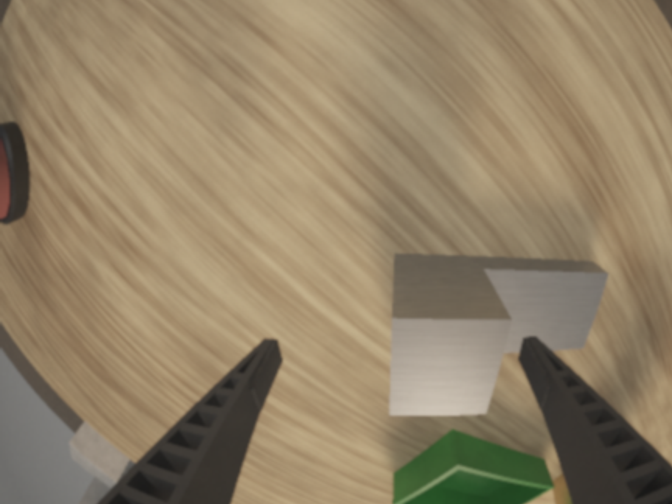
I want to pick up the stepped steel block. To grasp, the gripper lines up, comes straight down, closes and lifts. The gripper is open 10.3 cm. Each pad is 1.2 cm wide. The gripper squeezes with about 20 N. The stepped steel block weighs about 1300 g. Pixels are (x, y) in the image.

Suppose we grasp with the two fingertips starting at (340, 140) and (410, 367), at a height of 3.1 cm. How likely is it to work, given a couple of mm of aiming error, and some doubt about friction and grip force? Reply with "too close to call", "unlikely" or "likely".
unlikely
